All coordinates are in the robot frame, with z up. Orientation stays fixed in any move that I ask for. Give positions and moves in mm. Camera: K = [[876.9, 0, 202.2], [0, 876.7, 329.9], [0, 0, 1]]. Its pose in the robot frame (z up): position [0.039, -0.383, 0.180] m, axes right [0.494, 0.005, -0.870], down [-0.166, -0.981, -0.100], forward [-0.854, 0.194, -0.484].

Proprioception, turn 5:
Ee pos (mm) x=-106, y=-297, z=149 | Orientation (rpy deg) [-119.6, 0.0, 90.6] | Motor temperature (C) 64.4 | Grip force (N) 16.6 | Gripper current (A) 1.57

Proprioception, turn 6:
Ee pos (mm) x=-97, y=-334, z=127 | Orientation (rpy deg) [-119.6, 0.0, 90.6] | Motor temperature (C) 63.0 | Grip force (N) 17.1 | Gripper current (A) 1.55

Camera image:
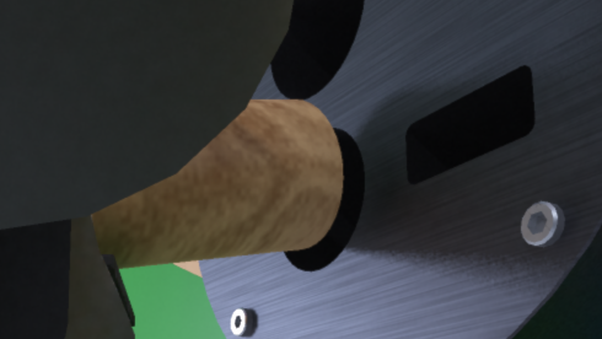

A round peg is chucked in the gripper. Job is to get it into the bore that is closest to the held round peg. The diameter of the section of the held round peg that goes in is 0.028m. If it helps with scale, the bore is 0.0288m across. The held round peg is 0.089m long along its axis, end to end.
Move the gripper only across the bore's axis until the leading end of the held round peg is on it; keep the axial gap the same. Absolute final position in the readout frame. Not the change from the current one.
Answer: x=-102, y=-336, z=127
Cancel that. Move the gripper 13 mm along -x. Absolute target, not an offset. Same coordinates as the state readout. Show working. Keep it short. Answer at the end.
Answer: Now at x=-97, y=-334, z=127
Move by x=-13, y=0, z=0
x: -97 - 13 = -110
y: -334 + 0 = -334
z: 127 + 0 = 127
So: x=-110, y=-334, z=127
